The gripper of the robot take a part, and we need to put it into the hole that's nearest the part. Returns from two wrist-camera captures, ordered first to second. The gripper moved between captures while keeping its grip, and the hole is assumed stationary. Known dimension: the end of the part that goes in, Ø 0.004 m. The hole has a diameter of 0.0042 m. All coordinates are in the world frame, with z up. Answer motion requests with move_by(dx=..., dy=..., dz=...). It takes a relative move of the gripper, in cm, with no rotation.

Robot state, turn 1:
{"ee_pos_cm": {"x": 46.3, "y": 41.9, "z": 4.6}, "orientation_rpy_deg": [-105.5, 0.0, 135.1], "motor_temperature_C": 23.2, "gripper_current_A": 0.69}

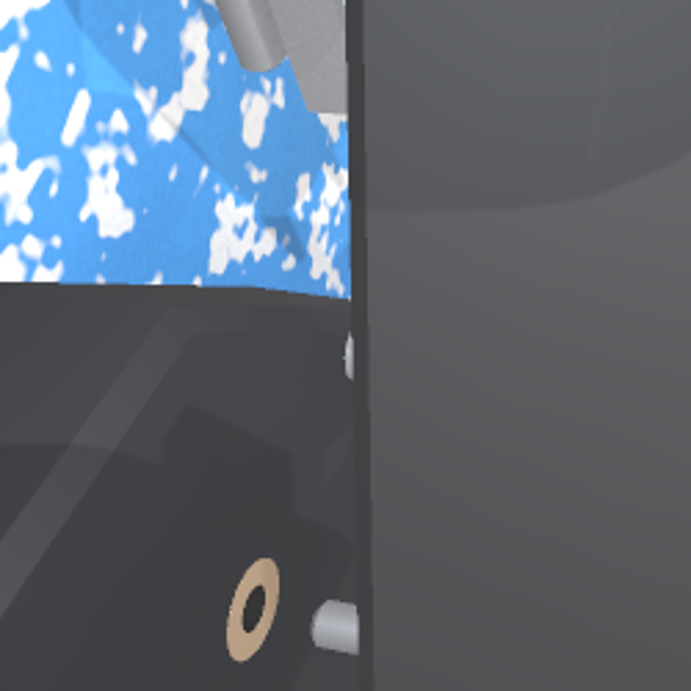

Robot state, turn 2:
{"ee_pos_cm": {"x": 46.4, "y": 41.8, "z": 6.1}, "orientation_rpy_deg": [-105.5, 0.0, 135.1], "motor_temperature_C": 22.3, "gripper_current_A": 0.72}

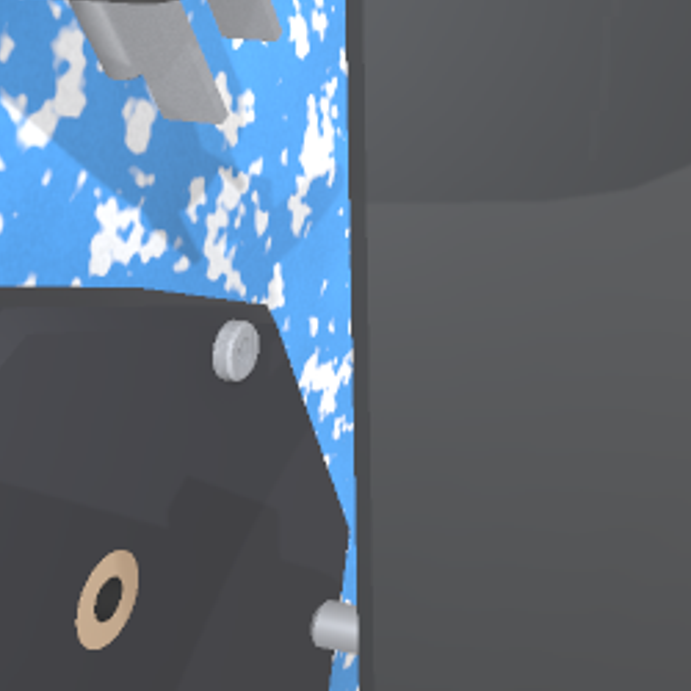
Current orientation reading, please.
[-105.5, 0.0, 135.1]

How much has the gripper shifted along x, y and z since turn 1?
{"x": 0.1, "y": -0.1, "z": 1.5}

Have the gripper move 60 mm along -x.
move_by(dx=-6.0, dy=0.0, dz=0.0)
